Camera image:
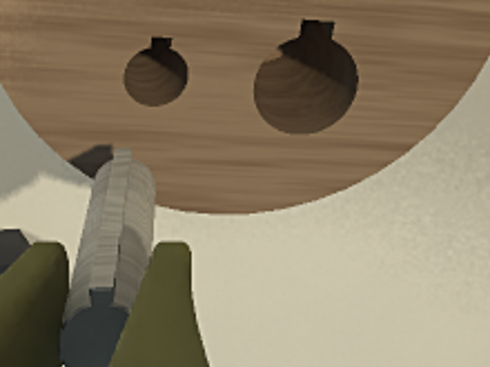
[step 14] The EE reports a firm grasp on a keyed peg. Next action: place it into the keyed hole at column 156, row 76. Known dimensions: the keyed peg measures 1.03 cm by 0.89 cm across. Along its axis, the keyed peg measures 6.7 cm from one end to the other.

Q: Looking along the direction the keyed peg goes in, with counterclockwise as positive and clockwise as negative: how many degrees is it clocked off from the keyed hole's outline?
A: 8°

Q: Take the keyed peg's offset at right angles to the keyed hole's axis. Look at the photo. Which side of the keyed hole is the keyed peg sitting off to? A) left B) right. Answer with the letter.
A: A

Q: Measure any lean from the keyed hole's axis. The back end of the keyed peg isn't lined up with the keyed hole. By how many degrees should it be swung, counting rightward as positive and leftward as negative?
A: +5°

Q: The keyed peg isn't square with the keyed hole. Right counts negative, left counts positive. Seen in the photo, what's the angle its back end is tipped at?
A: 5°

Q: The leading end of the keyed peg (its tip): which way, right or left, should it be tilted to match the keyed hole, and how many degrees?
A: Left, 5°

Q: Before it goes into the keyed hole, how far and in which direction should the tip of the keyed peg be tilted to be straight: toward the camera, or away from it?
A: 17° toward the camera

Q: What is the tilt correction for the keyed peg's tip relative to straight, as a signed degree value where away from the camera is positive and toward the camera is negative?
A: -17°

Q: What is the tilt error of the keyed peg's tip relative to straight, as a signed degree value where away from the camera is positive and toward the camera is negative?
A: +17°

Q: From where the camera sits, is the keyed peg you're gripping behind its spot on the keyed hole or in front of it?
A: Behind

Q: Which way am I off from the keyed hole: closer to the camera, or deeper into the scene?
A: Deeper into the scene.

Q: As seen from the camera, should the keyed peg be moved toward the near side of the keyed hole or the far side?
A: near
